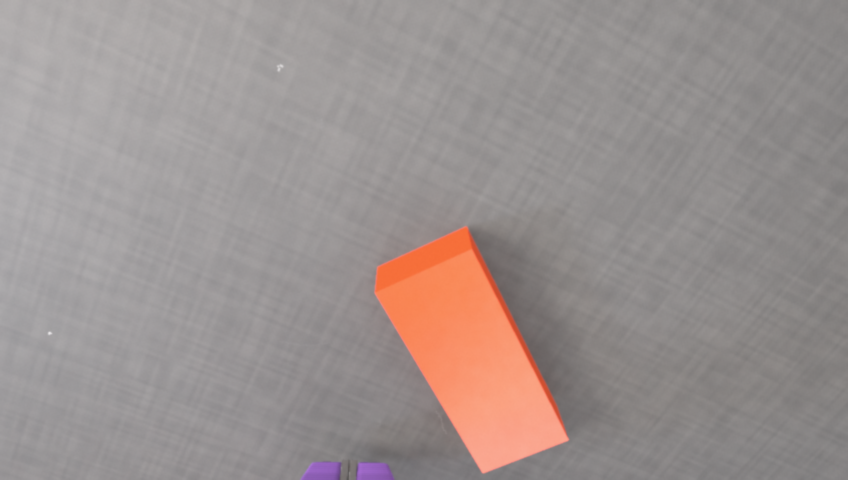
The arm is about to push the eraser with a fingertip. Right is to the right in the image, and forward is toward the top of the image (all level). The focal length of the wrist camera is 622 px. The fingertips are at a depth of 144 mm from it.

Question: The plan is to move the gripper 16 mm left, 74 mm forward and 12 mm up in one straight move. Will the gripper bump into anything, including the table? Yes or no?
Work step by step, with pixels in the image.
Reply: Path of the gripper's tip: (350, 475) to (225, 189)
Height above the table: 7 mm to 18 mm
Nothing is in the way.
Answer: No
